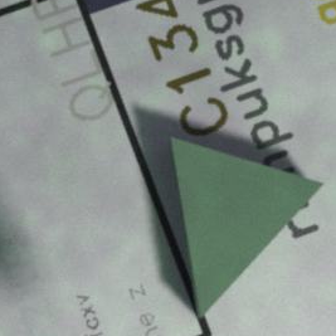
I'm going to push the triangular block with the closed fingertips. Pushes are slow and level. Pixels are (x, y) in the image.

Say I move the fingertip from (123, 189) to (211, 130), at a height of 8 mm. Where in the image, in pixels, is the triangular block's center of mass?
(229, 214)

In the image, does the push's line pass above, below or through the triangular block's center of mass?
Above it

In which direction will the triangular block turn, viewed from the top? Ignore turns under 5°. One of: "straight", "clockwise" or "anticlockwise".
clockwise
